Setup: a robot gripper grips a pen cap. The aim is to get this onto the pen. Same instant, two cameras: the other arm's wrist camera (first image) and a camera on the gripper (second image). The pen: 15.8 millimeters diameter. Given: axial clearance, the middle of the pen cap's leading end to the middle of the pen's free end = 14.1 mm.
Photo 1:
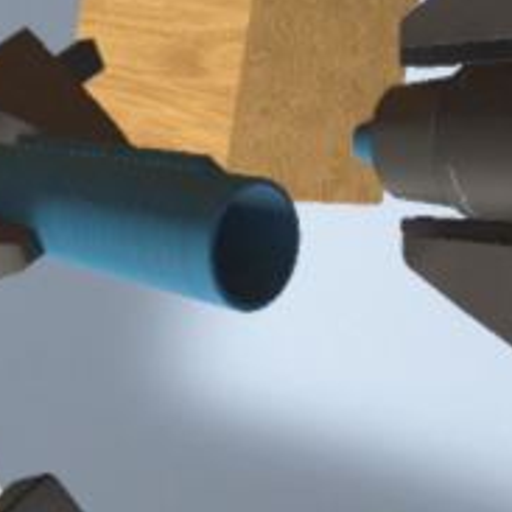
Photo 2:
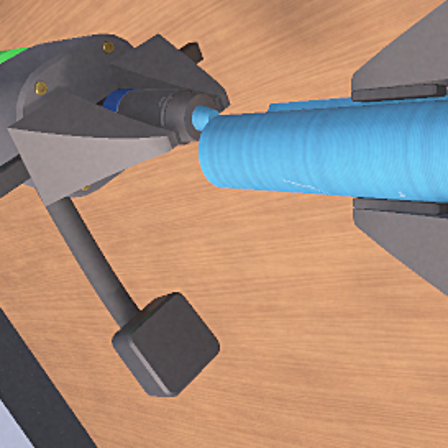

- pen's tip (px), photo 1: (362, 141)
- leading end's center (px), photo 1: (256, 245)
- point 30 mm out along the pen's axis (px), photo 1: (168, 142)
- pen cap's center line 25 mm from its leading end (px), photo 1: (122, 217)
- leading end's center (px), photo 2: (222, 151)
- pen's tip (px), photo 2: (214, 118)
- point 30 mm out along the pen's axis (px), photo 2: (308, 122)
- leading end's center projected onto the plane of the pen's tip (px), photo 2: (183, 147)
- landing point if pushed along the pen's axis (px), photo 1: (358, 255)

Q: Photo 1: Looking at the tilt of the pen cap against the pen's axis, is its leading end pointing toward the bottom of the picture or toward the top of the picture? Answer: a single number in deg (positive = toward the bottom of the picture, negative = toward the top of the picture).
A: 5

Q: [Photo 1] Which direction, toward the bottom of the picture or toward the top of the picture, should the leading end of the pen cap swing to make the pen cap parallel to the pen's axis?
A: up

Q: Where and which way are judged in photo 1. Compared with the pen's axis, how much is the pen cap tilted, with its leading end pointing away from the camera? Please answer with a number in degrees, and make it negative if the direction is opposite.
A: -3

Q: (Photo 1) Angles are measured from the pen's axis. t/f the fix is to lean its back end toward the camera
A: true

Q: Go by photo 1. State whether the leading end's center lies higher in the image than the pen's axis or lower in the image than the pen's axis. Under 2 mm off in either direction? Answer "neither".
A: lower

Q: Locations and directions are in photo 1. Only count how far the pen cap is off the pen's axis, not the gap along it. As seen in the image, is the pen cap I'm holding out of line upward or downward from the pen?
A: downward

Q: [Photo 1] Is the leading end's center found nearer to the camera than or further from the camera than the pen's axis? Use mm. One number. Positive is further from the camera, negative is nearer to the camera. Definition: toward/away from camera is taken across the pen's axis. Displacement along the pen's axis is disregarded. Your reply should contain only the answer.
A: -1

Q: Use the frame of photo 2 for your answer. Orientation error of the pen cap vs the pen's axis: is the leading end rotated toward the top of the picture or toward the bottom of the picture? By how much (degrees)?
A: 5 degrees down

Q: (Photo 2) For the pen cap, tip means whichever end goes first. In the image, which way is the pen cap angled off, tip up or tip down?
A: Tip down
